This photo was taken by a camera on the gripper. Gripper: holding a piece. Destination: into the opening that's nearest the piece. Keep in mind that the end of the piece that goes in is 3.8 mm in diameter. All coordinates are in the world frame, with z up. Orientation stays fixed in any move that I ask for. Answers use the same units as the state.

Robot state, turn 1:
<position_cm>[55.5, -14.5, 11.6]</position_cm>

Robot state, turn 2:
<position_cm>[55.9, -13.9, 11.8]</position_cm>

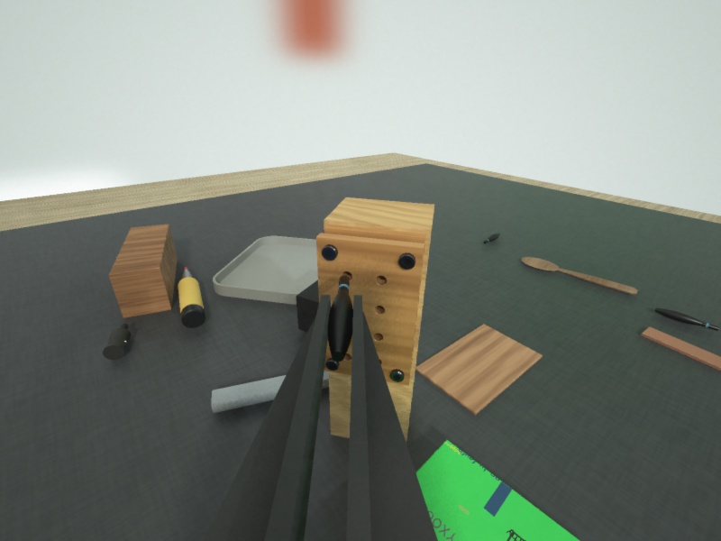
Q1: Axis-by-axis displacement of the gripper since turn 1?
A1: [0.4, 0.6, 0.2]
